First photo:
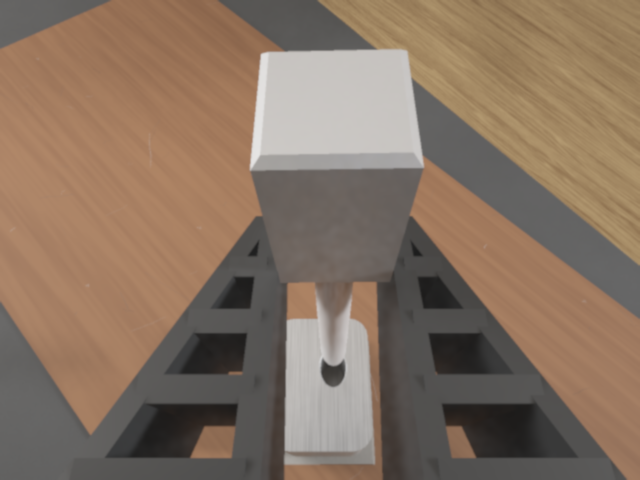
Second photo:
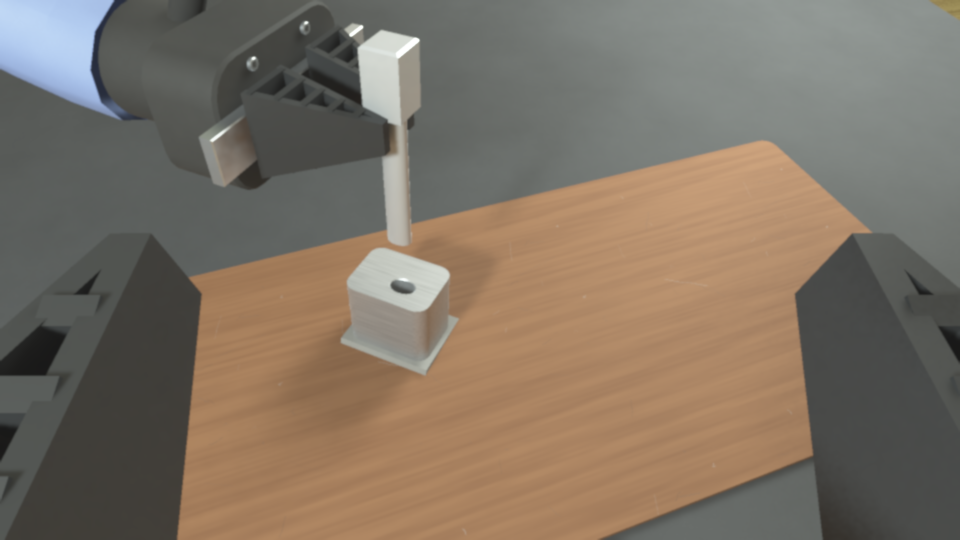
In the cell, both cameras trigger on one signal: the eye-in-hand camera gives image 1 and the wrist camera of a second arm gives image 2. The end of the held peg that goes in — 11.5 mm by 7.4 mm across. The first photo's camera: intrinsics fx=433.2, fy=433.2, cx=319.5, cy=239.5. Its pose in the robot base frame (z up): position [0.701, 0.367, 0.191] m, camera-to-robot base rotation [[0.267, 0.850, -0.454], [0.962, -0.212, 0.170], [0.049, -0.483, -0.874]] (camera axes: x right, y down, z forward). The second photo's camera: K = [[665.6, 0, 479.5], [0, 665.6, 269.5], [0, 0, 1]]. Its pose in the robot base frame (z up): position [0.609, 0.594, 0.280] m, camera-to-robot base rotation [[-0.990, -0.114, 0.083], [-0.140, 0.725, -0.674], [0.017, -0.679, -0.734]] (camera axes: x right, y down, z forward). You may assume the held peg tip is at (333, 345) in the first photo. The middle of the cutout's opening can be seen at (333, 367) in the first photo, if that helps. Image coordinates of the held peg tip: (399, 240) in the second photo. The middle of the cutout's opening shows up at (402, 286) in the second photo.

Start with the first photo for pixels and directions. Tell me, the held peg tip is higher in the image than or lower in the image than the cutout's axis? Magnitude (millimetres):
0.4 mm lower

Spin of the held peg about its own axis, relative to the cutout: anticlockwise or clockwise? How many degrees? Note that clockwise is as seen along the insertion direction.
0.0°

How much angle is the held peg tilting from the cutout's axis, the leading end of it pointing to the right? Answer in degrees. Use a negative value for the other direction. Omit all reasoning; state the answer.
0.0
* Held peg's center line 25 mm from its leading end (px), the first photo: (333, 318)
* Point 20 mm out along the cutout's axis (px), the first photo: (333, 352)
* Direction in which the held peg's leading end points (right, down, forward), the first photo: [0.03, 0.48, 0.88]
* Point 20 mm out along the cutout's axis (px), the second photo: (401, 255)
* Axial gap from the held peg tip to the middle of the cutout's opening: 29.3 mm
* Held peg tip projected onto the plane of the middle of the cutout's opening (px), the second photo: (401, 286)
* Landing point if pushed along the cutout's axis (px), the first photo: (333, 368)
